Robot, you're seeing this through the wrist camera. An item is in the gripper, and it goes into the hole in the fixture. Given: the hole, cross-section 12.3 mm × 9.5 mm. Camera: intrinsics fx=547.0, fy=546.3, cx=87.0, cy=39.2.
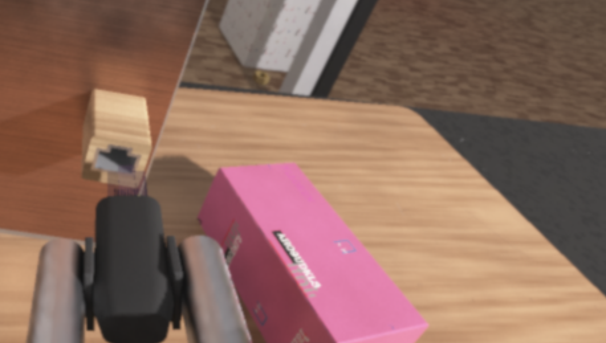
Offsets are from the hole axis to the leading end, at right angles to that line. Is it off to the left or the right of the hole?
right

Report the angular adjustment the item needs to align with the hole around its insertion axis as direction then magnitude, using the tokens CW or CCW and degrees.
CW 14

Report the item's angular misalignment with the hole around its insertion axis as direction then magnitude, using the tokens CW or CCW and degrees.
CCW 14

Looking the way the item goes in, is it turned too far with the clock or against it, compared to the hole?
Against it

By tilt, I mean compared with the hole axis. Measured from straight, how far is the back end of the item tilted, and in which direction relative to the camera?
6°, toward the camera
